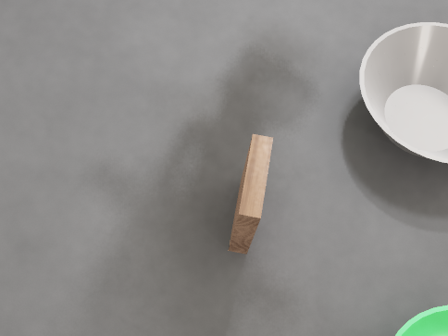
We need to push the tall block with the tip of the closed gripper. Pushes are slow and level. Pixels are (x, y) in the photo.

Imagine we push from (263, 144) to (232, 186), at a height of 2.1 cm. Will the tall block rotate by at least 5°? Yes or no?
Yes
